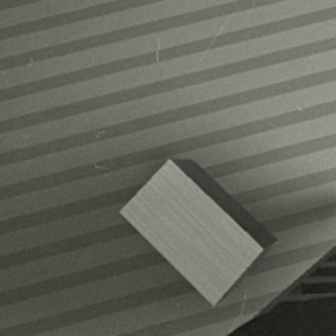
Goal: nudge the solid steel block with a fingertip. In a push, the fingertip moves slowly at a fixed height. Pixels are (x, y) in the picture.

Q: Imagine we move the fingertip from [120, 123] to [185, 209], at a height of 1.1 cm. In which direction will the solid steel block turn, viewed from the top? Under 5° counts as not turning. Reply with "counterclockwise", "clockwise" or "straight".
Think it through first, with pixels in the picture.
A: In the picture, it goes mostly down.
The center of mass is at [202, 226].
The push's line passes through the center of mass.
Pushing down, through the center of mass, slides it with almost no turn.
Answer: straight
